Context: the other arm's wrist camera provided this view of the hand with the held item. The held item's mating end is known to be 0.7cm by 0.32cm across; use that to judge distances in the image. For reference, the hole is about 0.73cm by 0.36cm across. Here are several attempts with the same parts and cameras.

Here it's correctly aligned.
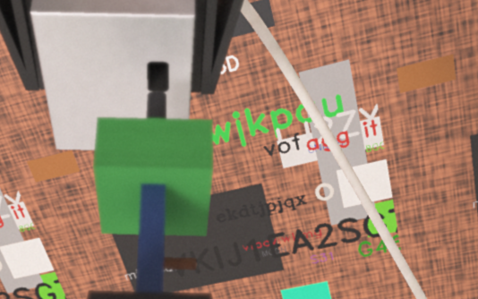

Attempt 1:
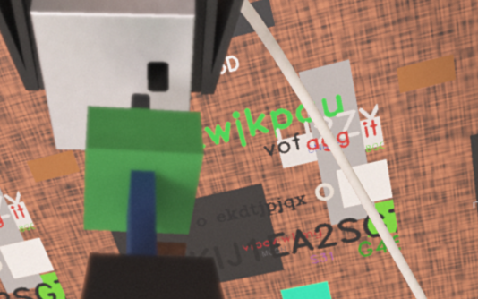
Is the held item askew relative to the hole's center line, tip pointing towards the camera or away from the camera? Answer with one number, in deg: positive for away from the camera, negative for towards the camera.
8
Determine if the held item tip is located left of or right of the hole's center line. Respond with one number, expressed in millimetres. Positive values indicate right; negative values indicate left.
-3.0
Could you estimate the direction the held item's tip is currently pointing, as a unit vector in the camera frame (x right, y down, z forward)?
[-0.02, -0.80, 0.60]
